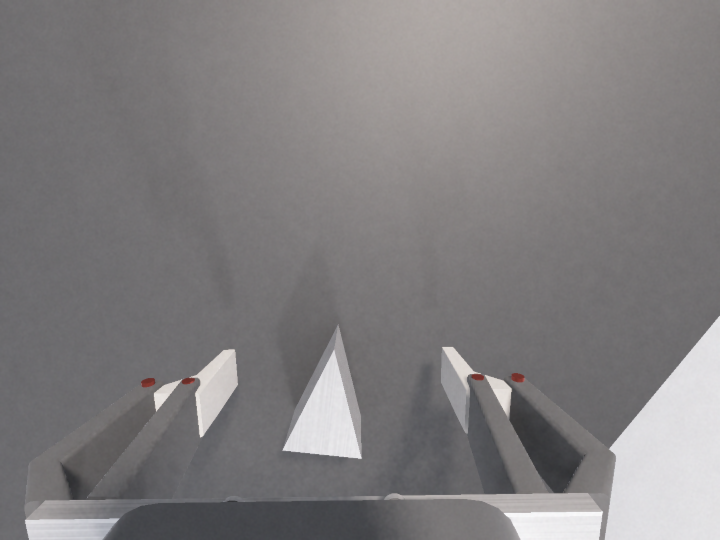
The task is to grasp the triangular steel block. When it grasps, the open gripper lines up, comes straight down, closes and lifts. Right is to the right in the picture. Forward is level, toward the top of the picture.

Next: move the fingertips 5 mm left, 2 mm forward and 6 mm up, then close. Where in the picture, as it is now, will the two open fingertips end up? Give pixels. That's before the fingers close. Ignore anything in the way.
(220, 369) and (433, 366)

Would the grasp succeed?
Yes
